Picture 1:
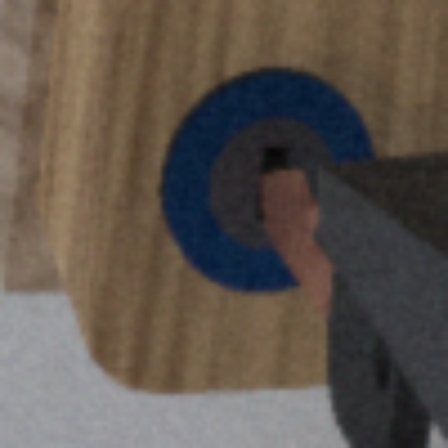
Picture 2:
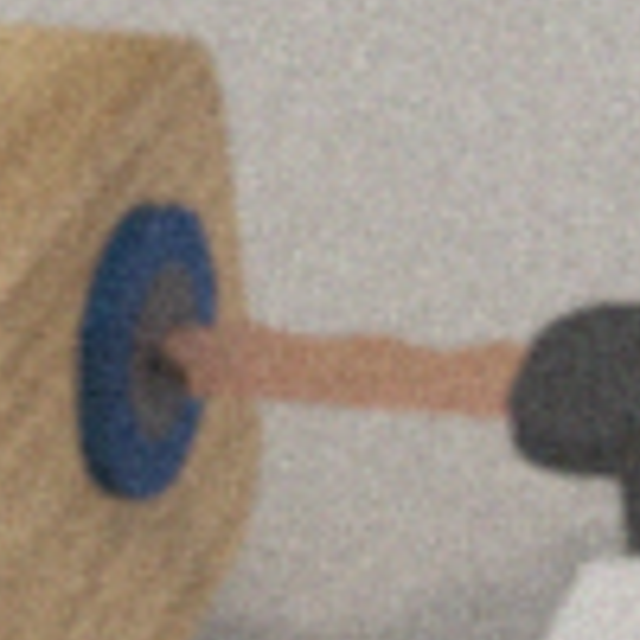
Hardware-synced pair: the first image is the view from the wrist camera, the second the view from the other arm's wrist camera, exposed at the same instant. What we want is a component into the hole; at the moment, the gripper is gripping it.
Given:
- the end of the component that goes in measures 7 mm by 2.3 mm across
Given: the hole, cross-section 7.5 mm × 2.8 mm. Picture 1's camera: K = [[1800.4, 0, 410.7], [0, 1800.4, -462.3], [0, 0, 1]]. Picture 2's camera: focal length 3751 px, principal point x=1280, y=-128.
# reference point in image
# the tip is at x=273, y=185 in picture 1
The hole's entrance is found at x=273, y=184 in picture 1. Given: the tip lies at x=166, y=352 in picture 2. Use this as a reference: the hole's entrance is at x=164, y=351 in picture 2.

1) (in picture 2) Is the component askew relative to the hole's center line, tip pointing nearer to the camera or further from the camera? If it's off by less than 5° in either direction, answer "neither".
neither
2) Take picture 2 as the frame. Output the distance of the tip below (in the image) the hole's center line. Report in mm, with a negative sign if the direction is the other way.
0.0
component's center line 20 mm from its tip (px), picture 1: x=328, y=261
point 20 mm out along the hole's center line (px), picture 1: x=327, y=258
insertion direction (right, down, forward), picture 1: [-0.32, 0.00, 0.95]
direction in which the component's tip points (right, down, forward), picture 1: [-0.32, 0.00, 0.95]
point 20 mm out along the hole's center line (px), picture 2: x=432, y=371
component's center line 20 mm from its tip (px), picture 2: x=433, y=373
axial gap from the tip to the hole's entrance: 0.2 mm
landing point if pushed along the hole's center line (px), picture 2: x=164, y=352
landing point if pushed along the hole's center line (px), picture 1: x=273, y=184
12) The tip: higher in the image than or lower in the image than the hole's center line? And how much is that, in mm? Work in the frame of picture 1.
0.0 mm
